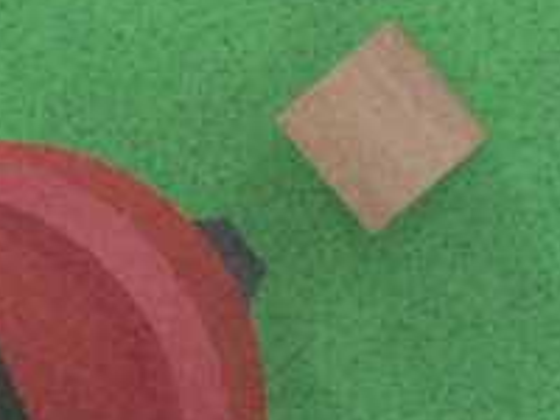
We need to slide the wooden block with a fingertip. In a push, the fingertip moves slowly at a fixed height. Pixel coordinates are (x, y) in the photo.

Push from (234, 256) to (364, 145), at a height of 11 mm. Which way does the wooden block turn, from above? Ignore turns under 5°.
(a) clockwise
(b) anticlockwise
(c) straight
c
